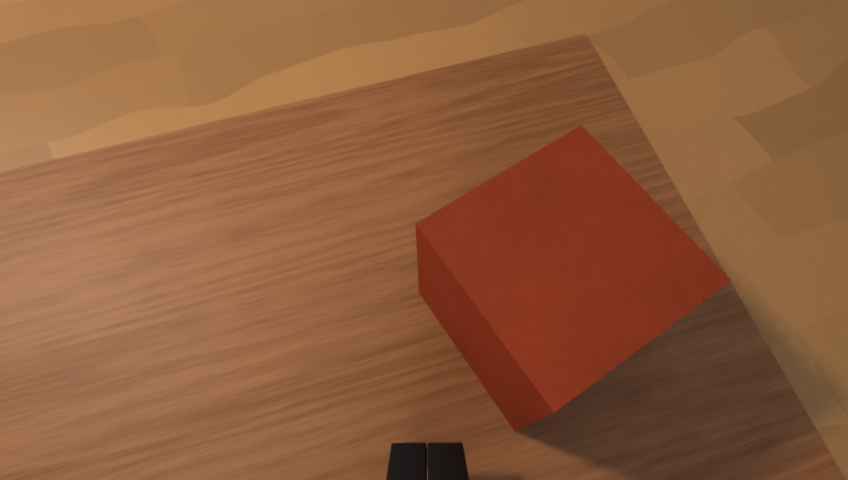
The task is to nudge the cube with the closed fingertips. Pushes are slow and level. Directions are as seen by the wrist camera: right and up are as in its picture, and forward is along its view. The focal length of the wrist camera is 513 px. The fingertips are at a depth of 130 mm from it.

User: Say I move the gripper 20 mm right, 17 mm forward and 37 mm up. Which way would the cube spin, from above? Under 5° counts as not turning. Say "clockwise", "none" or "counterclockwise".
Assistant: clockwise

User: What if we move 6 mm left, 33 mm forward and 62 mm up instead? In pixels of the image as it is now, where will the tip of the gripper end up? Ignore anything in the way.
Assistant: [406, 230]
